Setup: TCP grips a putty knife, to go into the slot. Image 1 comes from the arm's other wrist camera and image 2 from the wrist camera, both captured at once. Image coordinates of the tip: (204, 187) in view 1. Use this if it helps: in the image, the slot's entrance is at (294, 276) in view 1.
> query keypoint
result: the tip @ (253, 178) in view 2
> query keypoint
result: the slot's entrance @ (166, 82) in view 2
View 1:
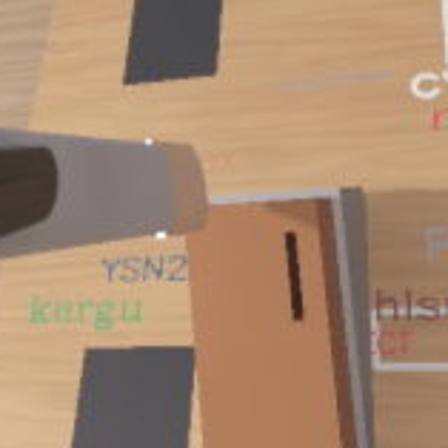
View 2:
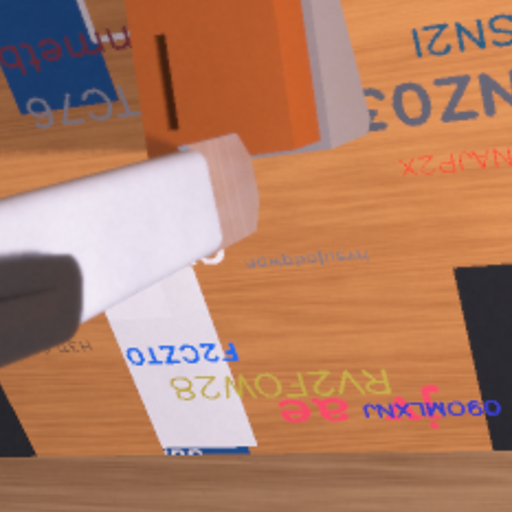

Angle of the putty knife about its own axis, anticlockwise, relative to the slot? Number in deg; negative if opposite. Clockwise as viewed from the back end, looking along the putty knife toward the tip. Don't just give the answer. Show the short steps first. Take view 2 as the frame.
Across its tip, its midline runs from (248, 157) to (257, 199)
Matched to the slot, that would run from (250, 156) to (256, 199)
So it's rolled about 4° anticlockwise
So: 4

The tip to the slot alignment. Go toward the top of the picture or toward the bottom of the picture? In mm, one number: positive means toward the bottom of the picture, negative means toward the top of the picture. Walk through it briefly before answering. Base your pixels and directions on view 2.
Tip at (253, 178), slot at (166, 82)
Gap along the axis ≈ 6.7 mm
Pushed straight in, it lands at (261, 174)
Its miss has a component of 111.6 px toward the bottom of the picture
Scale that way ≈ 4.63 px/mm
Offset = 111.6 / 4.63 = 24.1 mm
So: -24.1

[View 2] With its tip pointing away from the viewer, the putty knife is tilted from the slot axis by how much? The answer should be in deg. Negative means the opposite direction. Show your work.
Tip at (253, 178)
50 mm back along its center line: (171, 210)
If it were straight, that would be at (171, 211)
The difference has a component of 0.0 px away from the viewer
At about 5.56 px/mm, that's 0.0 / 5.56 = 0.0 mm
Its back end leans asin(0.0 / 50) = 0° that way
So: 0

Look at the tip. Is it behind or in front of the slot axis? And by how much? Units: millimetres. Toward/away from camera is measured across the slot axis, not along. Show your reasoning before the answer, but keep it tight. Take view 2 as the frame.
View 2: tip at (253, 178), slot at (166, 82)
View 1: tip at (204, 187), slot at (294, 276)
Let g be the gap along the axis, d the offset away from view 2's camera, and s the offset downward in view 2
s ≈ 24.1 mm
In view 2 it looks -15.9 mm out along the axis: 0.34 g + 0.93 d - 0.13 s = -15.9
In view 1 it looks 9.9 mm out along the axis: 0.21 g - 0.94 d - 0.28 s = 9.9
Solving: g = 6.8 mm, d = -16.2 mm
So: 16.2 mm in front
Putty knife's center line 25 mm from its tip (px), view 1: (172, 188)
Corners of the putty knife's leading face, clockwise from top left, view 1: (199, 169), (203, 168), (208, 205), (205, 206)
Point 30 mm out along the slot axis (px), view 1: (267, 288)
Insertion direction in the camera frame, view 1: [0.39, 0.10, 0.91]
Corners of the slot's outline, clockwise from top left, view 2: (153, 35), (164, 33), (179, 129), (167, 131)
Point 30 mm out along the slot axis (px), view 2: (113, 88)
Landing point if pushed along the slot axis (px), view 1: (211, 187)

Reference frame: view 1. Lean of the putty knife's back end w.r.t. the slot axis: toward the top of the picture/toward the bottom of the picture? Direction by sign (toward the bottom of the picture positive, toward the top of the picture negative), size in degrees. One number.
0

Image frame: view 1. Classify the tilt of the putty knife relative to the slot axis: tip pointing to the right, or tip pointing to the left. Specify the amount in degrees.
0°
